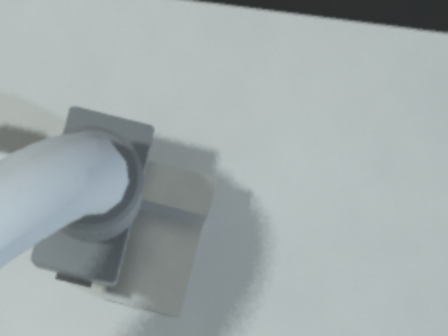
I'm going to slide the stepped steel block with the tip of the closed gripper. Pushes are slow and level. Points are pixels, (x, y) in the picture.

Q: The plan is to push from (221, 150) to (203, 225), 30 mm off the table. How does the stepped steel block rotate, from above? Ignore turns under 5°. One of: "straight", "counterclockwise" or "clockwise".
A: clockwise
